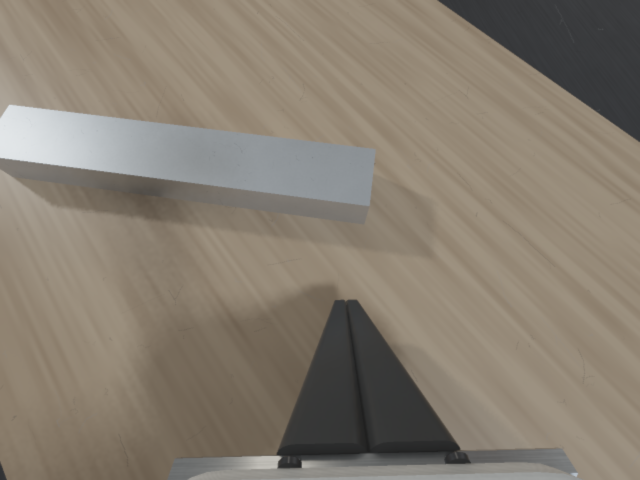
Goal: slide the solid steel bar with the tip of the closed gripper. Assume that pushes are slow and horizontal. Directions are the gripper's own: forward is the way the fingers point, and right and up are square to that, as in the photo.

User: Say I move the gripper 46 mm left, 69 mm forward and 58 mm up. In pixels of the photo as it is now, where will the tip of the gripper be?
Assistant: (244, 125)

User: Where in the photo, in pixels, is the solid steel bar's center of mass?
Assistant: (184, 163)

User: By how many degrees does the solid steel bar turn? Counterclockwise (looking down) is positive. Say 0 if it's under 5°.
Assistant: 24
